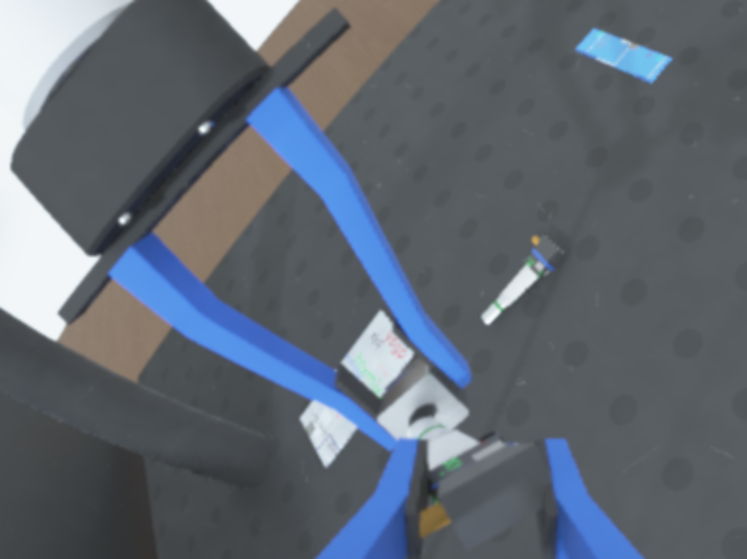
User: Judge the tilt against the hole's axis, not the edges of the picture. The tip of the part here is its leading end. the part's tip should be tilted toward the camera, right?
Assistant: yes
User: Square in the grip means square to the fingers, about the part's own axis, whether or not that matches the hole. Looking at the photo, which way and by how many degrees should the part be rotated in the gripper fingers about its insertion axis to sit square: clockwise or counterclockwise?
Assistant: clockwise, 25.7°
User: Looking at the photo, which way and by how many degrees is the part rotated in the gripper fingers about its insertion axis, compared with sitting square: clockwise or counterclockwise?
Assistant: counterclockwise, 25.7°
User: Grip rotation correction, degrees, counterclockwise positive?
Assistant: -25.7°
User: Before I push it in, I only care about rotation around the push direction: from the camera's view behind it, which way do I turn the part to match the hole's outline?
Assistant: Counterclockwise
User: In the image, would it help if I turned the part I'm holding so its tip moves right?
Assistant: Yes
